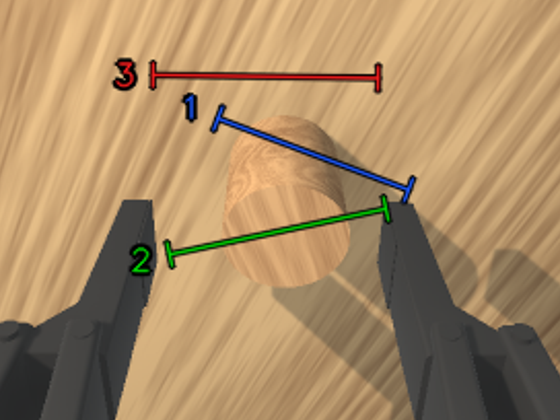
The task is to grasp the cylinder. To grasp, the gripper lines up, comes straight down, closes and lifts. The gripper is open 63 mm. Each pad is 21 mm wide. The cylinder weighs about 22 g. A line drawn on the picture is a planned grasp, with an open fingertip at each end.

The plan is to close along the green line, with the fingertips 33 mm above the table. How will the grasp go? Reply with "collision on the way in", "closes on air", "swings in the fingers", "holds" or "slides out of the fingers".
holds
